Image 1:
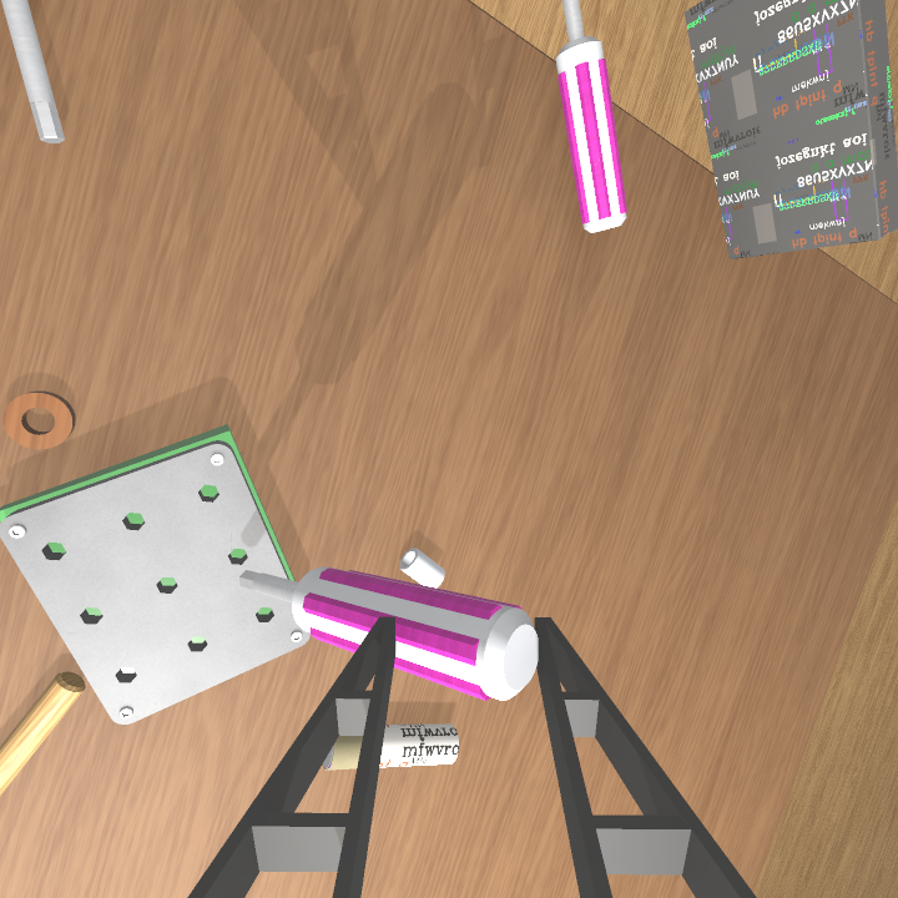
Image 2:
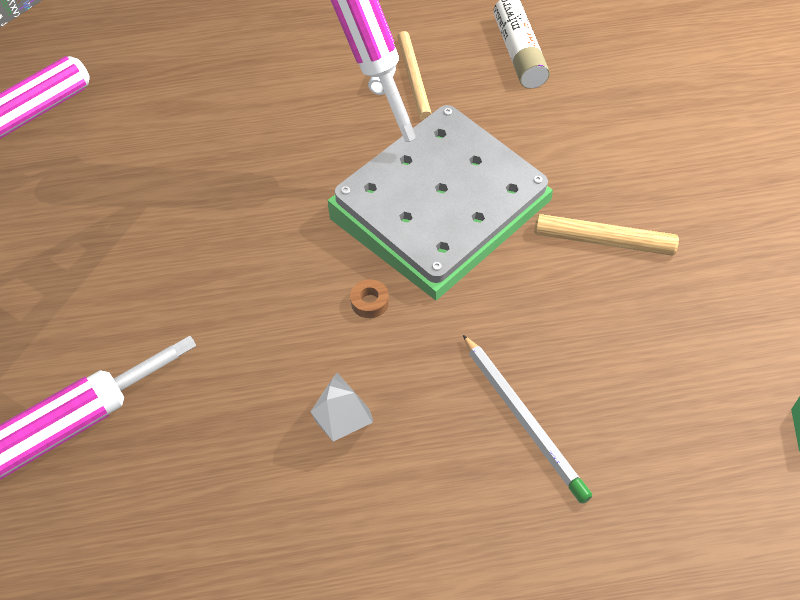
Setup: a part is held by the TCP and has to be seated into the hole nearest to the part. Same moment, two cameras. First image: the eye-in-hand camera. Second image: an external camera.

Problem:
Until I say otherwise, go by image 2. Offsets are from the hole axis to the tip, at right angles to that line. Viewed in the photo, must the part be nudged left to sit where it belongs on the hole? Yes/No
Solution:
Yes
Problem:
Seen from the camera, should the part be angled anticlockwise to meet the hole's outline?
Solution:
Yes
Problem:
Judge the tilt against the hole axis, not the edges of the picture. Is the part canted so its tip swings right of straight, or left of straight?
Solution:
Right
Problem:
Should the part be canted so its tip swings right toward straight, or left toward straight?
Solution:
Left
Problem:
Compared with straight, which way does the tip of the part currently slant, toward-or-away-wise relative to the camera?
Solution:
Toward the camera
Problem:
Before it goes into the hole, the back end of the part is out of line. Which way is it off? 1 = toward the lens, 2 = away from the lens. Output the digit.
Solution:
2
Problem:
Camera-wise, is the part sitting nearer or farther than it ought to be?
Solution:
farther
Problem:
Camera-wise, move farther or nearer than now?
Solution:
Nearer
